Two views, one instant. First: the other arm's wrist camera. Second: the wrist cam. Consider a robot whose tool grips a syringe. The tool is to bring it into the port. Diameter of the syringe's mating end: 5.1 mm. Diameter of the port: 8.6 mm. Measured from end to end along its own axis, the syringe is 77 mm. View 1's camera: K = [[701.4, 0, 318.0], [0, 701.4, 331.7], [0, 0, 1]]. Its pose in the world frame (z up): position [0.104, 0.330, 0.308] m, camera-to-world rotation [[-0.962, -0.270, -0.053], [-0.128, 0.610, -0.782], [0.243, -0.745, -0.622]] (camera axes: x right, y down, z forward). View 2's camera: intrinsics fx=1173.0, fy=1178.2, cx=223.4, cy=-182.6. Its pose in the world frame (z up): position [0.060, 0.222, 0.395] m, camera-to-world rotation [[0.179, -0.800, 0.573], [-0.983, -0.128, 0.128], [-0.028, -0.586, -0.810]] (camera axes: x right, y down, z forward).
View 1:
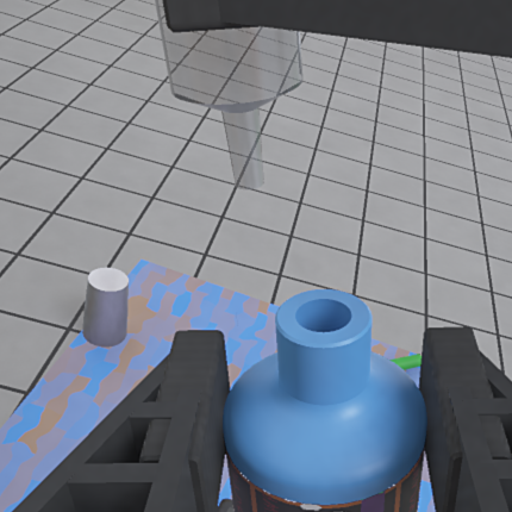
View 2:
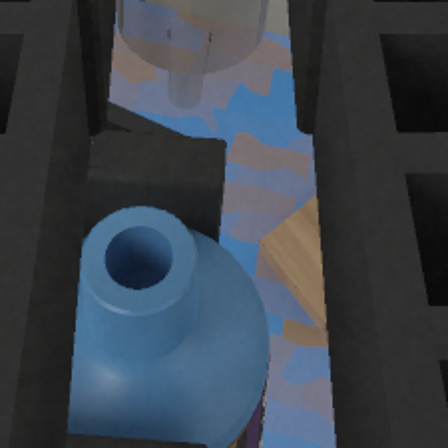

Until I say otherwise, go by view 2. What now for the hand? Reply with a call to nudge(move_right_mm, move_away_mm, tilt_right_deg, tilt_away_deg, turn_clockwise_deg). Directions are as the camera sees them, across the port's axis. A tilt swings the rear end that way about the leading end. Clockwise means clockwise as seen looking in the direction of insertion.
nudge(-6.2, -9.5, -3, -2, 0)
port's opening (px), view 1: (323, 315)
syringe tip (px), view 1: (249, 183)
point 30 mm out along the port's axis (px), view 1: (321, 123)
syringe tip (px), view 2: (184, 96)
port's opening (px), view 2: (138, 257)
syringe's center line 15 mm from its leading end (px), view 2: (192, 8)
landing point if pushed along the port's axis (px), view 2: (185, 188)
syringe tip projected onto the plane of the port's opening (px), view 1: (258, 296)
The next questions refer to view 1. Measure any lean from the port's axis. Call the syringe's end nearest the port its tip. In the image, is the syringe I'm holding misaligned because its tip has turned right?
Yes
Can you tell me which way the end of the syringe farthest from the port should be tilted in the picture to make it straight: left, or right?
Right
